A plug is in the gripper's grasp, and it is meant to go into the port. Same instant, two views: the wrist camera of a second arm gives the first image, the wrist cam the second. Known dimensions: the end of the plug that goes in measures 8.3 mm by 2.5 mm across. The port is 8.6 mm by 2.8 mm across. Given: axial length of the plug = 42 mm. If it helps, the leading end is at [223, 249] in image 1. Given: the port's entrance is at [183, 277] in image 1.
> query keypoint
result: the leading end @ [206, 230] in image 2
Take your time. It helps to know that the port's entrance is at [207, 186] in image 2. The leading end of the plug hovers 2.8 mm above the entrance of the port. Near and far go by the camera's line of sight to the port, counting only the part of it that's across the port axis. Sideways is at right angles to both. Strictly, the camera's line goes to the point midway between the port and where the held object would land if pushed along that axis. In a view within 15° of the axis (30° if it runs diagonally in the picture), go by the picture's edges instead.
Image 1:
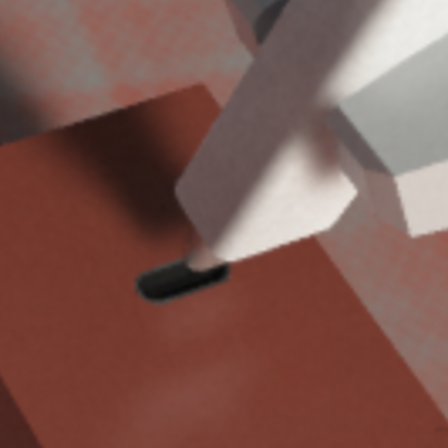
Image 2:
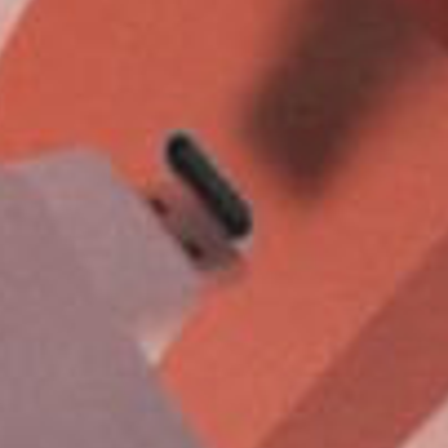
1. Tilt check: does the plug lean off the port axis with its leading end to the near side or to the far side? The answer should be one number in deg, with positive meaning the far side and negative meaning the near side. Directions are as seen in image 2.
-4
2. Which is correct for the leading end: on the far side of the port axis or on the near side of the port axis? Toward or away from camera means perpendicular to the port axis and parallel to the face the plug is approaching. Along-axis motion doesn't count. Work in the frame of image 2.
near side
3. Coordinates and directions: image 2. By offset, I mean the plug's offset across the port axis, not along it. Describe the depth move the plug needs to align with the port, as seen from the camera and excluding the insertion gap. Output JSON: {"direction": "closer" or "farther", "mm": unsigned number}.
{"direction": "farther", "mm": 1.7}
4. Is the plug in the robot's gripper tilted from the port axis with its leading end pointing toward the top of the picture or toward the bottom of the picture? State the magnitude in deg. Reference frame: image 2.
2° up
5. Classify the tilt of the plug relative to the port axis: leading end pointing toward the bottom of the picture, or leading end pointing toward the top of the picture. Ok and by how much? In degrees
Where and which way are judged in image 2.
2° up
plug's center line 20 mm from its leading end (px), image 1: [313, 118]
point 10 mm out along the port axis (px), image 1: [218, 210]
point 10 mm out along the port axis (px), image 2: [93, 209]
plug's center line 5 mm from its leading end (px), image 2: [146, 247]
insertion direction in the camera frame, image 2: [0.82, -0.15, 0.56]
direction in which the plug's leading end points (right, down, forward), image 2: [0.84, -0.20, 0.51]
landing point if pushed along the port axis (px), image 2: [237, 223]
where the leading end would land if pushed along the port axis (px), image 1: [214, 267]
